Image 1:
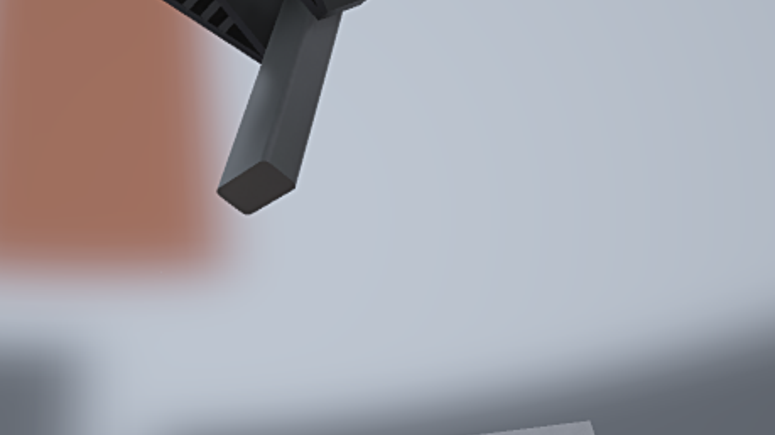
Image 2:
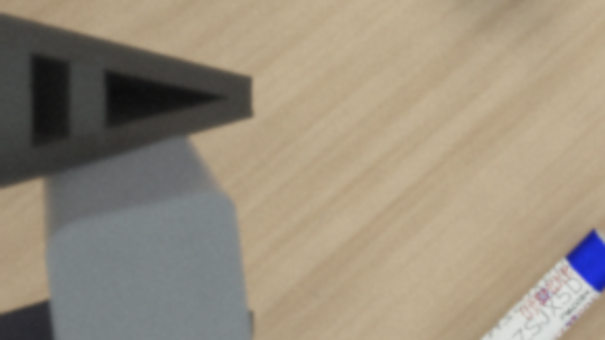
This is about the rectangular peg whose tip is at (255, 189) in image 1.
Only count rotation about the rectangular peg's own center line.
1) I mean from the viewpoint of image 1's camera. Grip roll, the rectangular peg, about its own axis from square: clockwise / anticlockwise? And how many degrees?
Clockwise, 5°
